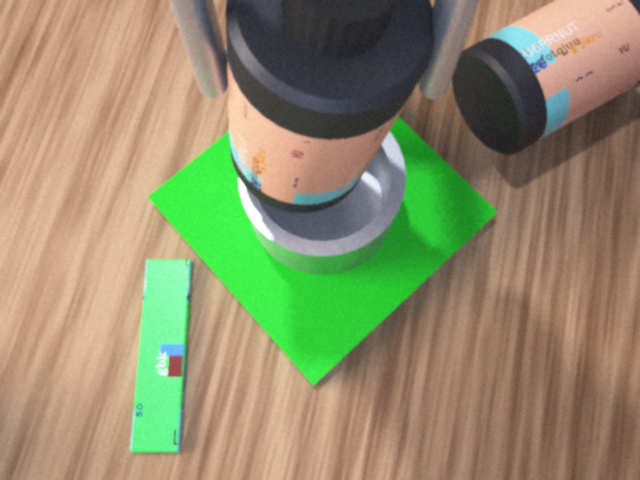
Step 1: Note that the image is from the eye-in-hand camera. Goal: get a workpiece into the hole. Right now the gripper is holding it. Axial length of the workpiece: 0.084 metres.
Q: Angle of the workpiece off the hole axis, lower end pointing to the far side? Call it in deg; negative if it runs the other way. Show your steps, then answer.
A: Lower end at (298, 149)
50 mm back along its center line: (320, 68)
If it were straight, that would be at (290, 65)
The difference has a component of 2.2 px to the near side
At about 3.6 px/mm, that's 2.2 / 3.6 = 0.6 mm
Its top leans asin(0.6 / 50) = 1° that way, so its lower end points to the far side
=> 1

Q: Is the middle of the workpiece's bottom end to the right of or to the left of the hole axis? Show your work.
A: Lower end at (298, 149), hole at (322, 174)
Gap along the axis ≈ 9.1 mm
Pushed straight in, it lands at (299, 160)
Its miss has a component of 21.8 px left
Scale that way ≈ 2.88 px/mm
Offset = 21.8 / 2.88 = 7.6 mm
=> left

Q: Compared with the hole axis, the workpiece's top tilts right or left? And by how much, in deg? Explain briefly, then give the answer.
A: Lower end at (298, 149)
50 mm back along its center line: (320, 68)
If it were straight, that would be at (290, 65)
The difference has a component of 29.2 px right
At about 4.06 px/mm, that's 29.2 / 4.06 = 7.2 mm
Its top leans asin(7.2 / 50) = 8° that way, so its lower end points left
=> right, 8°

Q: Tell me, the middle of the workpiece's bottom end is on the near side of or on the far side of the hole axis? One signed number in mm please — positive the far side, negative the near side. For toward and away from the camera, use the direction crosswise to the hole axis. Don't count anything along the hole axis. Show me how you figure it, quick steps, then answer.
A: Lower end at (298, 149), hole at (322, 174)
Gap along the axis ≈ 9.1 mm
Pushed straight in, it lands at (299, 160)
Its miss has a component of 15.0 px to the far side
Scale that way ≈ 2.69 px/mm
Offset = 15.0 / 2.69 = 5.6 mm
=> 5.6

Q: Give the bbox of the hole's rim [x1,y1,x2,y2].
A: [253, 112, 390, 240]

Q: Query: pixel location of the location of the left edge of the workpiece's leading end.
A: (236, 149)

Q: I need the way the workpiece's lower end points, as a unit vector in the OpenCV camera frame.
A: [-0.14, 0.25, 0.96]

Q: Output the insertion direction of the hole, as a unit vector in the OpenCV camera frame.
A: [0.00, 0.26, 0.97]

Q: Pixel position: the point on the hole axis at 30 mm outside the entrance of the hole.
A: (322, 136)

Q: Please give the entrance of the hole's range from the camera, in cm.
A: 19.4 cm

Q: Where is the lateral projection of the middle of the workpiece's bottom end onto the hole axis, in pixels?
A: (322, 164)
